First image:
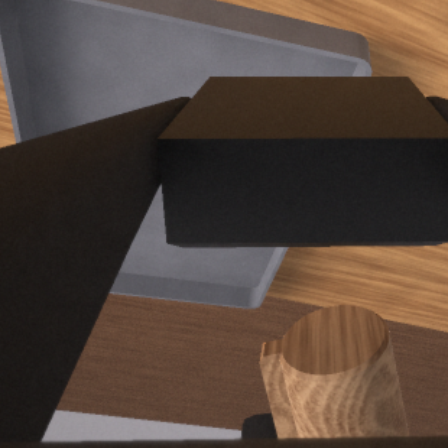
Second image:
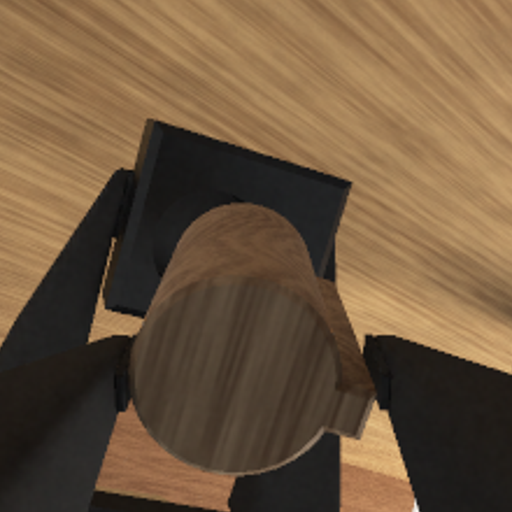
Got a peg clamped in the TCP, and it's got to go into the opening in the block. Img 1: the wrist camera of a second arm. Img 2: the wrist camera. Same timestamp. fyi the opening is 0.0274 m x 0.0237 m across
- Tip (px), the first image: (332, 336)
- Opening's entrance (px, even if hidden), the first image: (333, 199)
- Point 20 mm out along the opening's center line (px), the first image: (332, 291)
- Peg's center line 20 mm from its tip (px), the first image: (350, 418)
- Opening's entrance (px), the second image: (209, 248)
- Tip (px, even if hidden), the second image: (242, 271)
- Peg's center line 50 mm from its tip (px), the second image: (236, 373)
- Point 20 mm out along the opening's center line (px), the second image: (228, 266)
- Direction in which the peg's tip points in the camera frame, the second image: [-0.03, -0.32, 0.95]
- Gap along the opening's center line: 32 mm
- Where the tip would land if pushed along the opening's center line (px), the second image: (210, 242)
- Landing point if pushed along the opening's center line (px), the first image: (334, 196)

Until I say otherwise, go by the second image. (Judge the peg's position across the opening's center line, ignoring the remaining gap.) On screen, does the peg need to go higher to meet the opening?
No

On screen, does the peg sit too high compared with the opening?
Yes

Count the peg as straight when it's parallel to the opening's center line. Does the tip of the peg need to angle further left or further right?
Further left

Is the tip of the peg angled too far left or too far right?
Too far right

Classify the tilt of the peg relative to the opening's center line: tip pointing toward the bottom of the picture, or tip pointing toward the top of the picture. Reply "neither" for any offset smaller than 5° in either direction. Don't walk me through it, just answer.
neither

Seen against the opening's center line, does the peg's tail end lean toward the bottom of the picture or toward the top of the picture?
Down
